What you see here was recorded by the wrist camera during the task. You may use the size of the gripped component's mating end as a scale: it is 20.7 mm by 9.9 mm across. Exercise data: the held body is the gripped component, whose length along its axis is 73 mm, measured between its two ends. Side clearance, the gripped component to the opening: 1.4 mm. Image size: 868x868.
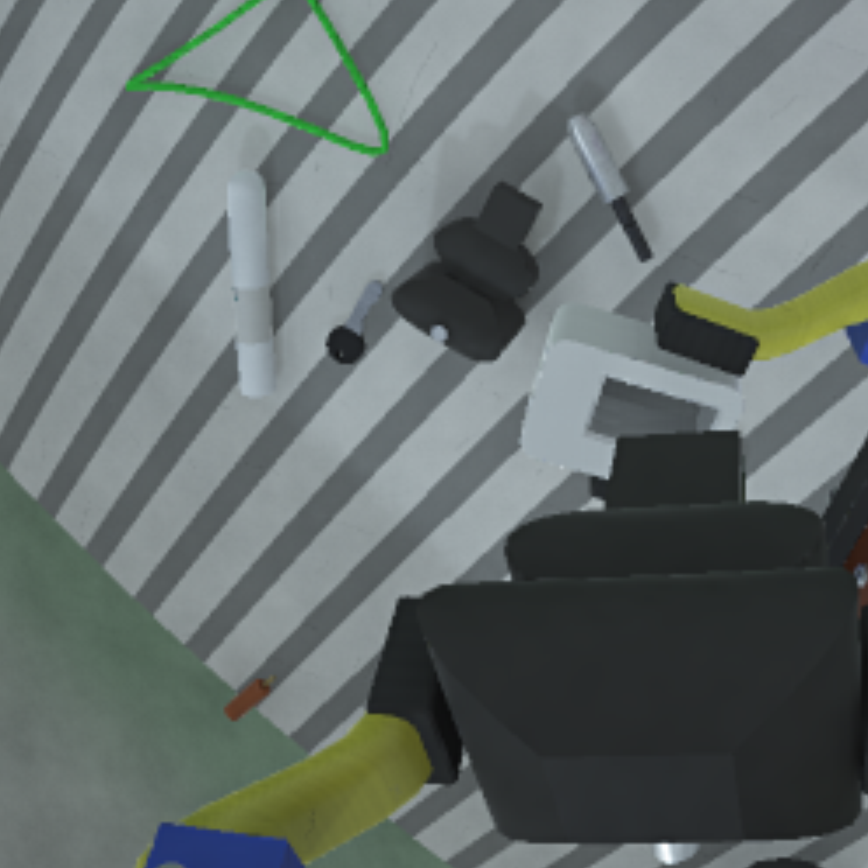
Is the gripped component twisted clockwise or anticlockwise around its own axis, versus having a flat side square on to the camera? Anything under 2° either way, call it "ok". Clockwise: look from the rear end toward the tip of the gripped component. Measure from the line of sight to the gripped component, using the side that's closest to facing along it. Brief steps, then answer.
Across its tip, its midline runs from (624, 459) to (740, 452)
Square to the camera, that would run from (624, 449) to (739, 462)
So it's rolled about 12° anticlockwise
So: anticlockwise
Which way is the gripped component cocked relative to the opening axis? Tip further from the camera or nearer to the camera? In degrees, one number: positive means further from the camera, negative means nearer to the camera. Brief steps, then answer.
If it were straight, the gripped component would be seen about 30° from end-on
It's seen about 35° from end-on
Its rear end leans 35 - 30 = 5° further from the camera, so its tip points nearer to the camera
So: -5
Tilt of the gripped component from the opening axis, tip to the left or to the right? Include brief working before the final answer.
Tip at (682, 456)
50 mm back along its center line: (659, 667)
If it were straight, that would be at (690, 646)
The difference has a component of 31.5 px to the left
At about 7.59 px/mm, that's 31.5 / 7.59 = 4.2 mm
Its rear end leans asin(4.2 / 50) = 5° that way, so its tip points to the right
So: right
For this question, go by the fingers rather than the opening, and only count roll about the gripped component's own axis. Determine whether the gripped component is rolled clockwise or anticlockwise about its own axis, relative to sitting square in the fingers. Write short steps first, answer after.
Across its tip, its midline runs from (624, 459) to (740, 452)
Square in the fingers, that would run from (624, 456) to (740, 456)
So it's rolled about 4° anticlockwise
So: anticlockwise
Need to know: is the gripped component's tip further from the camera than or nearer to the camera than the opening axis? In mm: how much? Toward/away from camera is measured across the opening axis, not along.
11.1 mm nearer
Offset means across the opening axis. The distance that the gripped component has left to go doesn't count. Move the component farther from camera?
Yes
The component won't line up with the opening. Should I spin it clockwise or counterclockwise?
Spin it 25° clockwise.
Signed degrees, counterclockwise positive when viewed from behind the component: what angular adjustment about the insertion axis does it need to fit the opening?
-25
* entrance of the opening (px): (652, 422)
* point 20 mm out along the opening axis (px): (652, 473)
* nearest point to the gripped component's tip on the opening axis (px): (652, 511)
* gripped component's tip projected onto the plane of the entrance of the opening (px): (678, 372)
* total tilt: 7°
